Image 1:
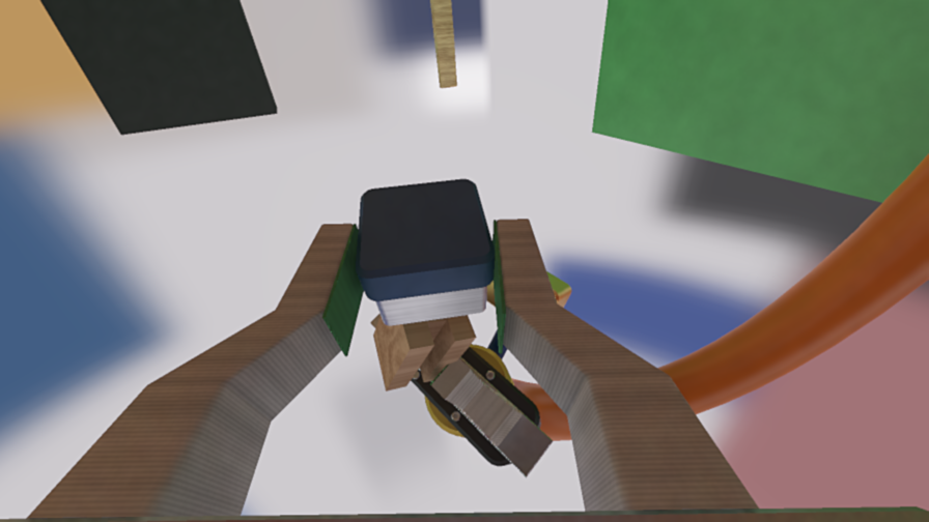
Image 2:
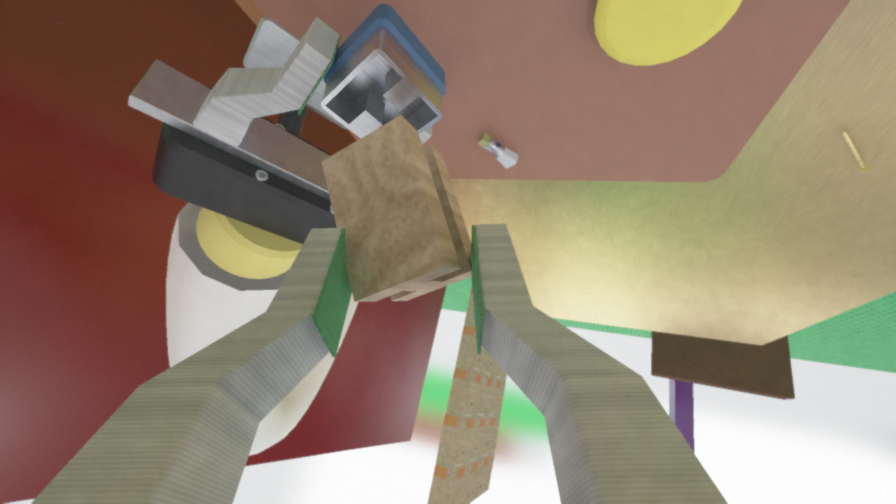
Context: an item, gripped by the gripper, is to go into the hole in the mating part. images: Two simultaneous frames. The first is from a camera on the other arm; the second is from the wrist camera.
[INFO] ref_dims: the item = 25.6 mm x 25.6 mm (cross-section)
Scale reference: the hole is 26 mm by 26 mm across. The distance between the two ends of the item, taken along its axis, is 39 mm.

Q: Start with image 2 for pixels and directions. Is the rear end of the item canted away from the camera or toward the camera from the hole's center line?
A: Away

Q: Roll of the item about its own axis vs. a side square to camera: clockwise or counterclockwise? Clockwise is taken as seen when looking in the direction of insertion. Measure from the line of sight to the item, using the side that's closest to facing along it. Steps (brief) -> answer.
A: Across its tip, its midline runs from [352, 177] to [424, 138]
Square to the camera, that would run from [343, 169] to [429, 148]
So it's rolled about 25° counterclockwise
Answer: Counterclockwise

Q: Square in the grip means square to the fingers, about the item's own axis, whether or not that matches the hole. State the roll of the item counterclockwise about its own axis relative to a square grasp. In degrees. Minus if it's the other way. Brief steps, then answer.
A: Across its tip, its midline runs from [352, 177] to [424, 138]
Square in the fingers, that would run from [344, 170] to [429, 146]
So it's rolled about 22° counterclockwise
Answer: 22

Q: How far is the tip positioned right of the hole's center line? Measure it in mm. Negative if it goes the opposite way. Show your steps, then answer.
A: Tip at [386, 158], hole at [382, 110]
Gap along the axis ≈ 23.7 mm
Pushed straight in, it lands at [392, 106]
Its miss has a component of 9.3 px right
Scale that way ≈ 3.14 px/mm
Offset = 9.3 / 3.14 = 3.0 mm
Answer: 3.0

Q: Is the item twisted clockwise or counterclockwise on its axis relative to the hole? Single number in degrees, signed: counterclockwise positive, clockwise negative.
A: -12

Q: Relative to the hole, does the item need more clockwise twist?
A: No.

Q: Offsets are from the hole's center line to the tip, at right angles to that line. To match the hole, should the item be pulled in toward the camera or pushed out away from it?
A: Pushed out

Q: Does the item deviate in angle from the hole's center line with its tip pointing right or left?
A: Left

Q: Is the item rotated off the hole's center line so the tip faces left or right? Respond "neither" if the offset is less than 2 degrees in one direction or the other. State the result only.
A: Left
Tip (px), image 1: [434, 311]
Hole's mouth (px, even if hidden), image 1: [431, 278]
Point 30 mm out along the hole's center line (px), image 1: [439, 328]
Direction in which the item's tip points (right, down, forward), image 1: [0.36, -0.60, -0.71]
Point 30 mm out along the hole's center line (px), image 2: [373, 178]
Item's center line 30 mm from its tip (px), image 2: [414, 254]
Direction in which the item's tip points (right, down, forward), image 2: [-0.29, -0.93, 0.22]
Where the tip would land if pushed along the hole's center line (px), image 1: [427, 269]

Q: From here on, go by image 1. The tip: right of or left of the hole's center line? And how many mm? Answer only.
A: Left, 0.8 mm

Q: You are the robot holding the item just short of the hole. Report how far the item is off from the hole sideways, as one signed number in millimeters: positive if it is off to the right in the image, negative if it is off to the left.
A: -0.8 mm

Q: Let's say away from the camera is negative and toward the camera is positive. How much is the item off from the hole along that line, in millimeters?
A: -3.8 mm

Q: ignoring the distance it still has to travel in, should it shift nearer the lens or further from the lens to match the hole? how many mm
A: nearer the lens, 3.8 mm
